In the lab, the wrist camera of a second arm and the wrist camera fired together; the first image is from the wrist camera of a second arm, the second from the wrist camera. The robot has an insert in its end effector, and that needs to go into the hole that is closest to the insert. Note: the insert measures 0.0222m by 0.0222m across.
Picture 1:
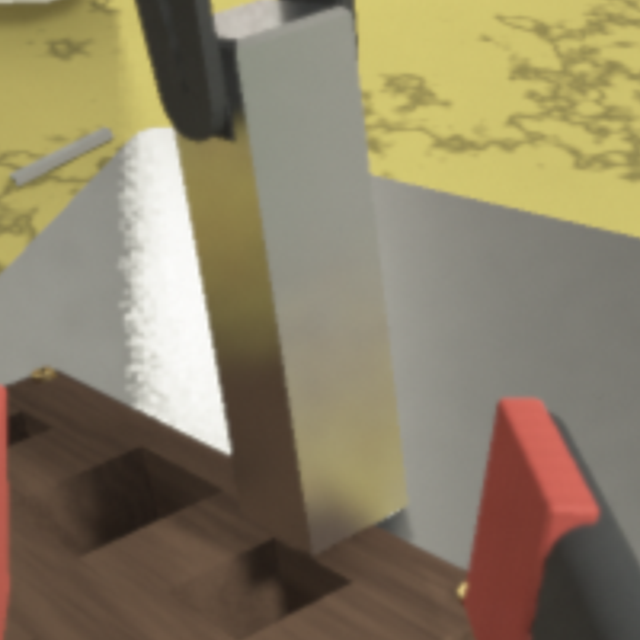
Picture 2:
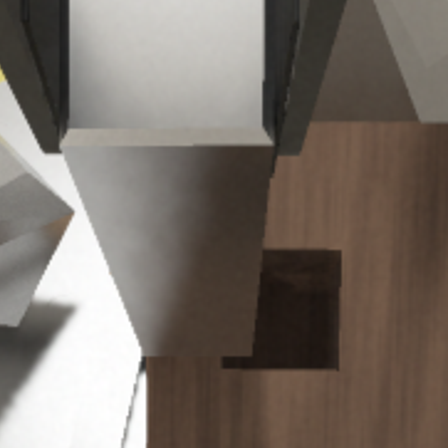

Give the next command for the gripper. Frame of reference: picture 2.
Swing the insert's rear end 3.7° toward the bottom of the picture, pivoting on its tip. Shift the insert 17 mm to the right. Then slide it straight in.

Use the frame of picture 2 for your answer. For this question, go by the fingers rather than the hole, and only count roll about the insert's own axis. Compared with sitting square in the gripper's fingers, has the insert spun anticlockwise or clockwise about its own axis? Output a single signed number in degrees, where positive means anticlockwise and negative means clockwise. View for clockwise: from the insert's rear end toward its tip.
0.0
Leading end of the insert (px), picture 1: (324, 513)
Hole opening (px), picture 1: (257, 586)
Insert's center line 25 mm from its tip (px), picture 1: (306, 394)
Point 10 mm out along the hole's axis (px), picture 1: (247, 539)
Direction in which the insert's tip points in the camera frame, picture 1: [0.17, 0.88, 0.45]
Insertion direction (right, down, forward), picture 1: [0.19, 0.90, 0.39]
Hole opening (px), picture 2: (280, 309)
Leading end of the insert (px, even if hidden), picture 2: (197, 304)
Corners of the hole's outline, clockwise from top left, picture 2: (222, 248), (342, 249), (338, 370), (220, 369)
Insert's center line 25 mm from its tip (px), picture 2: (192, 261)
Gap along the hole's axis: 7 mm
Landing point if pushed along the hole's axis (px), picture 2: (199, 312)
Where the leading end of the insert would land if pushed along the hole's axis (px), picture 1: (330, 547)
